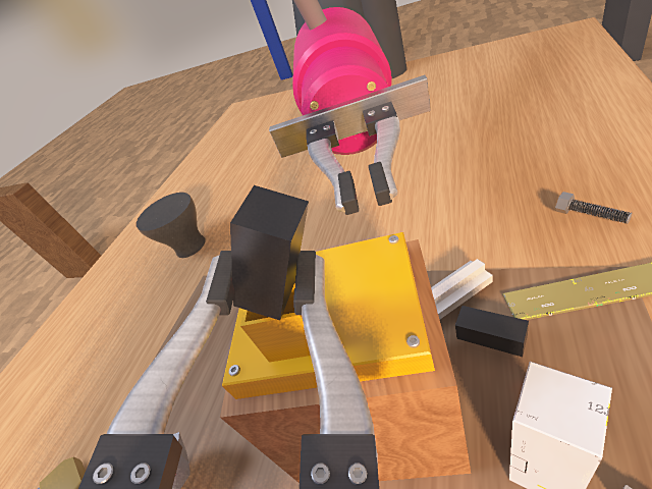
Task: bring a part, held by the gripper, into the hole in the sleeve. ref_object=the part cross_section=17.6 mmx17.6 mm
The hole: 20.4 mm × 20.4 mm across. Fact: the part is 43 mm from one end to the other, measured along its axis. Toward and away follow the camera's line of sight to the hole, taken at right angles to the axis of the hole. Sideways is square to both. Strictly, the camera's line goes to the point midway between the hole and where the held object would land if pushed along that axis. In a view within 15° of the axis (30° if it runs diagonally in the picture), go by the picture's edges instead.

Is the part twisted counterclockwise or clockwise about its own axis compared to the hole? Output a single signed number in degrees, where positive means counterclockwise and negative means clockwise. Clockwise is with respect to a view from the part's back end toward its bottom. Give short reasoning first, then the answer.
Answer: Across its bottom, its midline runs from (243, 287) to (287, 300)
Matched to the hole, that would run from (241, 291) to (288, 296)
So it's rolled about 14° clockwise
Answer: -14
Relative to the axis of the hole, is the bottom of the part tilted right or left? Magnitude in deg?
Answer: Left, 20 deg
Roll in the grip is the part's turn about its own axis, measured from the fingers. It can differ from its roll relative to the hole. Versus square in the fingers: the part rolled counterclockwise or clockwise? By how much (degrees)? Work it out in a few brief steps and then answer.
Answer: Across its bottom, its midline runs from (243, 287) to (287, 300)
Square in the fingers, that would run from (241, 291) to (288, 296)
So it's rolled about 14° clockwise
Answer: Clockwise, 14 deg
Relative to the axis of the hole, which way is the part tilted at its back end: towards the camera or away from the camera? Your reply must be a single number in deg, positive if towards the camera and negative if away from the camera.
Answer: 20
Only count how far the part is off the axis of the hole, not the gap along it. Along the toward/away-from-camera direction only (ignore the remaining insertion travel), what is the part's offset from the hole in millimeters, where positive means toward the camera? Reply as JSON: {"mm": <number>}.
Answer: {"mm": 2.7}
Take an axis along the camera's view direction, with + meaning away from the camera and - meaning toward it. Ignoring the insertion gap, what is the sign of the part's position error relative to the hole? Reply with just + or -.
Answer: -
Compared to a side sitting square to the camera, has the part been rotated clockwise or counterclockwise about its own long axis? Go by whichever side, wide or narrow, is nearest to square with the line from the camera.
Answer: Clockwise
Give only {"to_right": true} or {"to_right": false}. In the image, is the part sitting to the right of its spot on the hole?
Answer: {"to_right": false}
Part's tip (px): (265, 294)
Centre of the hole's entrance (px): (272, 295)
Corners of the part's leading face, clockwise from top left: (251, 269), (294, 282), (280, 320), (233, 306)
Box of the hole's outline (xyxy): [244, 271, 299, 321]
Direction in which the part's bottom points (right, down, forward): [-0.16, 0.65, 0.74]
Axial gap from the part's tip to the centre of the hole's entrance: 5.4 mm
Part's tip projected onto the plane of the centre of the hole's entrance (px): (271, 302)
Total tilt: 27 deg
